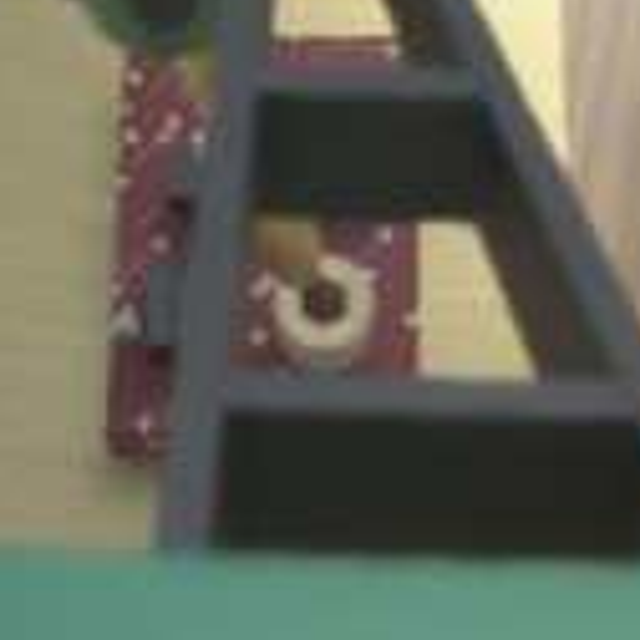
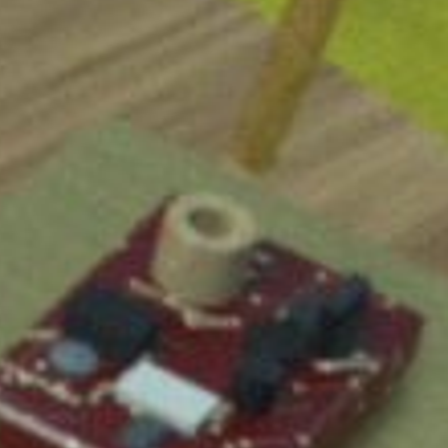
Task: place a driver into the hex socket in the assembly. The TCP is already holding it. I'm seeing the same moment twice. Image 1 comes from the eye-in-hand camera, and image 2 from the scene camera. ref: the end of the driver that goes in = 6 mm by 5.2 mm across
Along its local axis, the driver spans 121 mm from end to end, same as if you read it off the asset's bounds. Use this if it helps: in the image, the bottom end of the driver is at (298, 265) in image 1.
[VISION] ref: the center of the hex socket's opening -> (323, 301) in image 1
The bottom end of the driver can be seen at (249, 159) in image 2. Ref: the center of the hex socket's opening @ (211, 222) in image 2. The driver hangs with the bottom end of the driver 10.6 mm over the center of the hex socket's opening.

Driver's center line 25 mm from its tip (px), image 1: (267, 188)
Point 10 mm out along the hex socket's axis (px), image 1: (323, 267)
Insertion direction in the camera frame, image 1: [0.05, 0.53, 0.85]
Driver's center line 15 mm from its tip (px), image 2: (292, 56)
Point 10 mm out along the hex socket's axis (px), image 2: (228, 153)
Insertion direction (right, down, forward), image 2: [-0.14, 0.79, 0.60]
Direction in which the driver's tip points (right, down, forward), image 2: [-0.26, 0.78, 0.57]
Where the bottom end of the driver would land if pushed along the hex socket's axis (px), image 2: (230, 231)
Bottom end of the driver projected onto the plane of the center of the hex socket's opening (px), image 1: (299, 301)

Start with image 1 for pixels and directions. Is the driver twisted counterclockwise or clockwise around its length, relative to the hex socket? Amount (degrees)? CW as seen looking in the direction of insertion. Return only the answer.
2 degrees clockwise

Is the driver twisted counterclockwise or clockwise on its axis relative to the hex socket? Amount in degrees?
2 degrees clockwise

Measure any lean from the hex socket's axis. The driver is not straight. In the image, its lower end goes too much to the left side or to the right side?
right

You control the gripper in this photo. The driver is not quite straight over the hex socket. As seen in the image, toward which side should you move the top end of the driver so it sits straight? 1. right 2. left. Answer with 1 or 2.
1

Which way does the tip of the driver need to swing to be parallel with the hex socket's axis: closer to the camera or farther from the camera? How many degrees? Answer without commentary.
4 degrees closer

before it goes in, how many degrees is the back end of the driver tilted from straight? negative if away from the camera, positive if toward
+4°

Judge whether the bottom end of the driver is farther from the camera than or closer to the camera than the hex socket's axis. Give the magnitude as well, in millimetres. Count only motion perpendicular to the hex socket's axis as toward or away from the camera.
0.1 mm farther

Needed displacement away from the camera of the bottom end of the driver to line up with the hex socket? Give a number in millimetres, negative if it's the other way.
-0.1

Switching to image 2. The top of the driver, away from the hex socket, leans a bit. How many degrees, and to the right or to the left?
7° to the right
